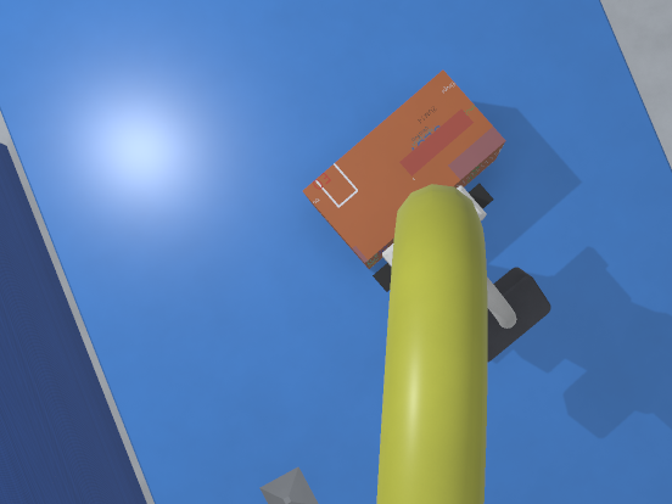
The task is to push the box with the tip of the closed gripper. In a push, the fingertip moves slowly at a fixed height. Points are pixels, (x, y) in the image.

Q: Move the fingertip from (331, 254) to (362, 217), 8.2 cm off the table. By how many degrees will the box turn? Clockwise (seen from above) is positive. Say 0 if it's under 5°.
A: 0
